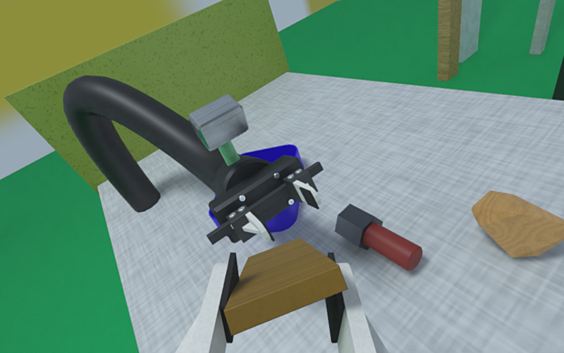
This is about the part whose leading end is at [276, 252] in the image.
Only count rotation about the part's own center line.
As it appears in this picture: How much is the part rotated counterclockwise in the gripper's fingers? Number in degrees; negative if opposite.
20
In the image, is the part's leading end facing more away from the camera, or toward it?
away
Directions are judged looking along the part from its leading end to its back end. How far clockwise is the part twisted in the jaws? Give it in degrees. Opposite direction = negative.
20
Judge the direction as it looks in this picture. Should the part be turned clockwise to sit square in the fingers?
yes
